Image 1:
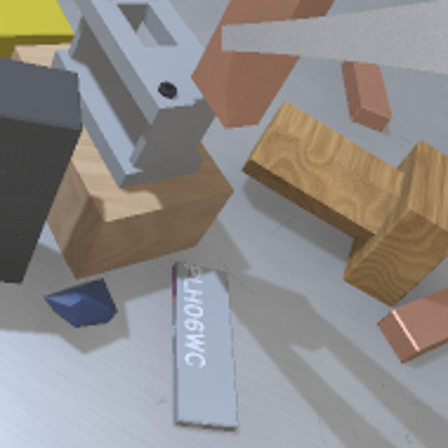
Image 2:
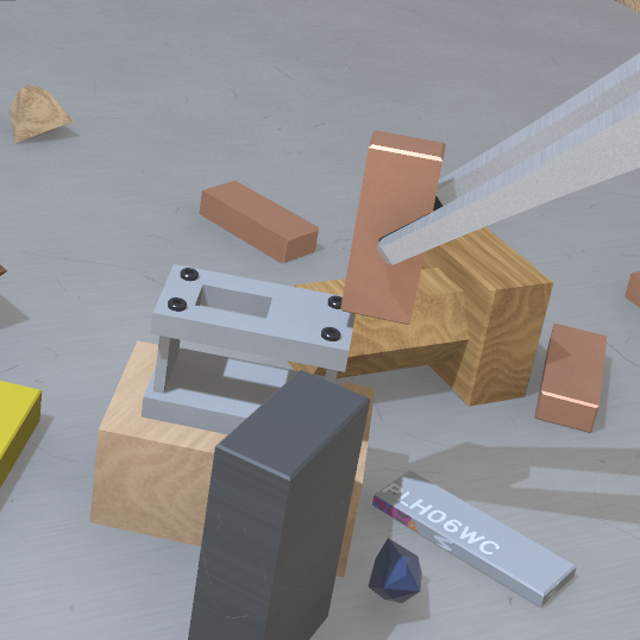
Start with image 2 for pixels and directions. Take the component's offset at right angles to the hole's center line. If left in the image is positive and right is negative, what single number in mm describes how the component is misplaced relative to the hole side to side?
-38.7 mm
